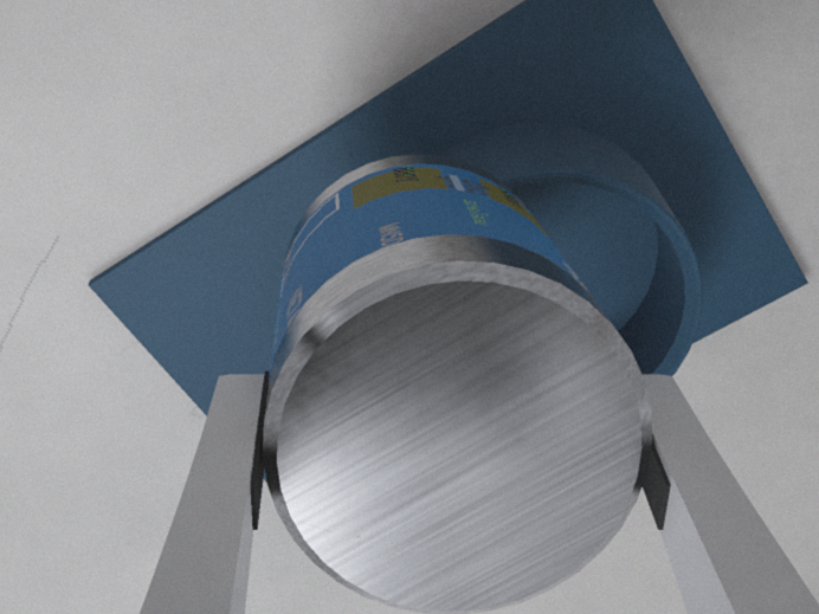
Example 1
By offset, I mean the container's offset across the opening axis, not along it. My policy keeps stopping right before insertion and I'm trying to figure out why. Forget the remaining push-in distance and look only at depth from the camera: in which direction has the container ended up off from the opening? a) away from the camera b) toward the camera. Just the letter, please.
b
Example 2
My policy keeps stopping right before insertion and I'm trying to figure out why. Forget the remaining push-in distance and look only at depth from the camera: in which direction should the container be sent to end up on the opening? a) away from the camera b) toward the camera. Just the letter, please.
a
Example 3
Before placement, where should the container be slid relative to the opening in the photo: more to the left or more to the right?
It should be slid more to the right.
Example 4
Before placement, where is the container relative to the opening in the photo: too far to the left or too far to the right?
It's too far to the left.
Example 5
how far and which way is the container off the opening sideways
25 mm left
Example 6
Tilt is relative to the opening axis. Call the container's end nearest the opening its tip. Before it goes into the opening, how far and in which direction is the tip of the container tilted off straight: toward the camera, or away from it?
10° away from the camera
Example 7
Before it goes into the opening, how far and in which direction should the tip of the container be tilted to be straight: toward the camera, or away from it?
10° toward the camera
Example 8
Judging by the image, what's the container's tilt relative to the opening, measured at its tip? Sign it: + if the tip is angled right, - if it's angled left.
-4°
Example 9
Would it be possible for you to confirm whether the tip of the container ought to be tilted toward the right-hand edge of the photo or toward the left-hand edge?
It ought to be tilted toward the right-hand edge.
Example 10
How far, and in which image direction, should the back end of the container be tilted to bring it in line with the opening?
4° to the left
